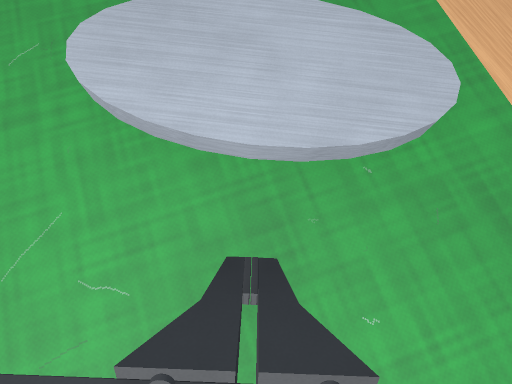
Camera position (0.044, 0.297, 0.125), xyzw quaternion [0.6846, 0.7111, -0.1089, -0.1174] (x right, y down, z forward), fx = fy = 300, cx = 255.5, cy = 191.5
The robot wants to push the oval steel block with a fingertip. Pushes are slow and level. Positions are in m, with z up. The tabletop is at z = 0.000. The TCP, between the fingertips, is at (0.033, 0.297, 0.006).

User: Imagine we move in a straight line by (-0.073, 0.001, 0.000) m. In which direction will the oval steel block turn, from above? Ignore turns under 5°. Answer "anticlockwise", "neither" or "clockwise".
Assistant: neither

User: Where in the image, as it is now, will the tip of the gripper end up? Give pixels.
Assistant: (260, 100)

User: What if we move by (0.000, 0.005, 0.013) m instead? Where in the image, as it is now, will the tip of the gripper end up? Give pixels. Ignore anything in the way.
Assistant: (265, 258)

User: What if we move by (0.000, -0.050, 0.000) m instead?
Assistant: (121, 256)

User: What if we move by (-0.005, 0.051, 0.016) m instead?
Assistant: (400, 247)
